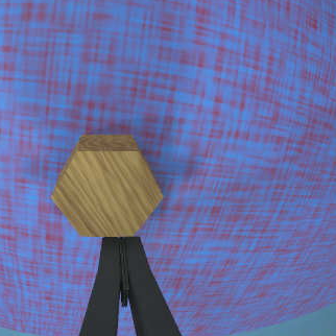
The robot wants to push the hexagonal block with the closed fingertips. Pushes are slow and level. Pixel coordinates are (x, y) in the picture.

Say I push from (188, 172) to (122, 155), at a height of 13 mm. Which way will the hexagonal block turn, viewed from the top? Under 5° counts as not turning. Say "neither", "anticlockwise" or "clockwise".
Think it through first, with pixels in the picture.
In the picture, it goes mostly left.
The center of mass is at (107, 185).
The push's line passes above the center of mass.
Pushing left, above the center of mass, turns it counterclockwise.
Answer: anticlockwise
